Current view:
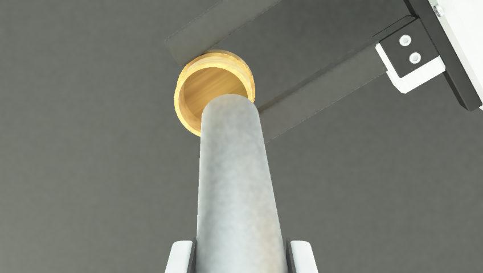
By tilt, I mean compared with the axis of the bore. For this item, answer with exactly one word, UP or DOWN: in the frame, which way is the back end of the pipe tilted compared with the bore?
DOWN
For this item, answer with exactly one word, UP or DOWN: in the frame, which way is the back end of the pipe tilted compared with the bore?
DOWN
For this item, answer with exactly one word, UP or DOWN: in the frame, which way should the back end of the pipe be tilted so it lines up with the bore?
UP
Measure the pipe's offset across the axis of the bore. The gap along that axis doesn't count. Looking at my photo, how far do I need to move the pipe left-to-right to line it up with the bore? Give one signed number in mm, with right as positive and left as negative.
-6.6 mm
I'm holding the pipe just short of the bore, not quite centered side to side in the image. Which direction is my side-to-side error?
Rightward.
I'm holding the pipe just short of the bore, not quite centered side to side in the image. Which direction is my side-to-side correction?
Leftward.
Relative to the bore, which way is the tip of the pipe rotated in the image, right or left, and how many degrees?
Left, 3 degrees
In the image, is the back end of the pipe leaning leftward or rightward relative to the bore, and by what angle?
Rightward, 3°
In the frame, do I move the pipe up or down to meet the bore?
up
